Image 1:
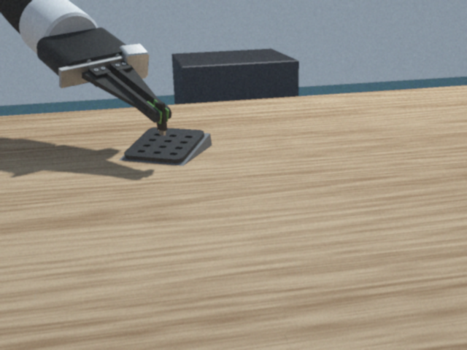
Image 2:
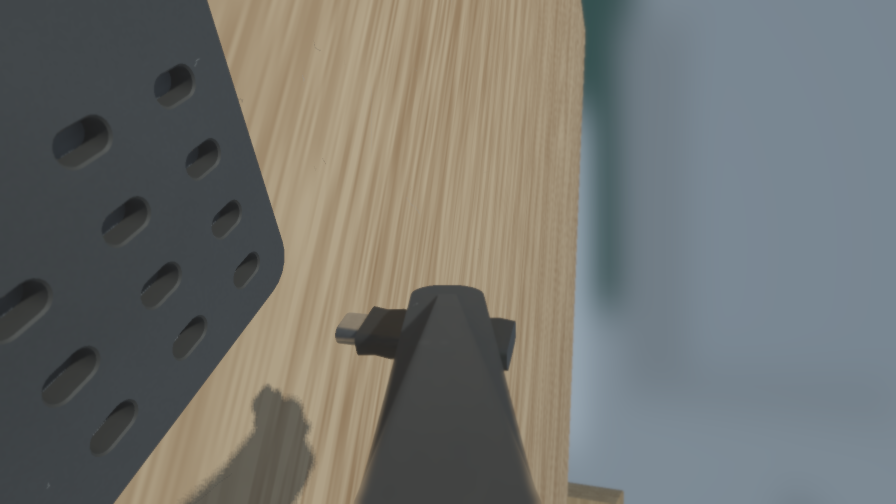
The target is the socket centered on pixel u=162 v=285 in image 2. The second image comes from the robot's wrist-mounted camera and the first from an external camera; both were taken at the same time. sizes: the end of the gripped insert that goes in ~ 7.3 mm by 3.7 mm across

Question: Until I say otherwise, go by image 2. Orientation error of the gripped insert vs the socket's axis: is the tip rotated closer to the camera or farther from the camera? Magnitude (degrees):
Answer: 3° farther
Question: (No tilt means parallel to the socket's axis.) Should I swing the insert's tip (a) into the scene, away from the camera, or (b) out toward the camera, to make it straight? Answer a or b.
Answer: b
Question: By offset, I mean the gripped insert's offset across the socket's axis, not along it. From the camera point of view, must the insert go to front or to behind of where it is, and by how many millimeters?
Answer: To front, 21 mm
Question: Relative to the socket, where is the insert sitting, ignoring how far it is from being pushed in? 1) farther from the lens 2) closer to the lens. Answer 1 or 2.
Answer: 1
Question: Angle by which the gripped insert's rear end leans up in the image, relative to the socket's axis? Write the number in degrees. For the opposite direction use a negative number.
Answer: 5
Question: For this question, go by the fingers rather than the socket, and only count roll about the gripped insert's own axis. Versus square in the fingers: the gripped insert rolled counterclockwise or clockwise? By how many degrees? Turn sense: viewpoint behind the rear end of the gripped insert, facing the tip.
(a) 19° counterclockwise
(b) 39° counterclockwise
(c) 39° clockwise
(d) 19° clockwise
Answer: a
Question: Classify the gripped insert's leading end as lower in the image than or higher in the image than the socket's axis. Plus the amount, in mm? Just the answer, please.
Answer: 1 mm lower
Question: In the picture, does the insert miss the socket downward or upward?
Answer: It misses downward in the picture.
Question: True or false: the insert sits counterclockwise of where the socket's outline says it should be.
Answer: False.
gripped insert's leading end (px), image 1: (162, 134)
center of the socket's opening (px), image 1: (162, 146)
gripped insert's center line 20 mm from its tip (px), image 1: (160, 115)
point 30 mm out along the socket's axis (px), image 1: (158, 119)
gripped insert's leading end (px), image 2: (343, 327)
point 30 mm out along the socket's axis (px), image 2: (331, 318)
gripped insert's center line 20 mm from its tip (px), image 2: (444, 338)
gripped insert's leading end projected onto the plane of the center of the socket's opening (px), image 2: (237, 306)
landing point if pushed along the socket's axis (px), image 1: (166, 155)
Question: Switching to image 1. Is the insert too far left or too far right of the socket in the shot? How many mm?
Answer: Right, 2 mm
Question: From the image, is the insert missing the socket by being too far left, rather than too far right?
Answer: No
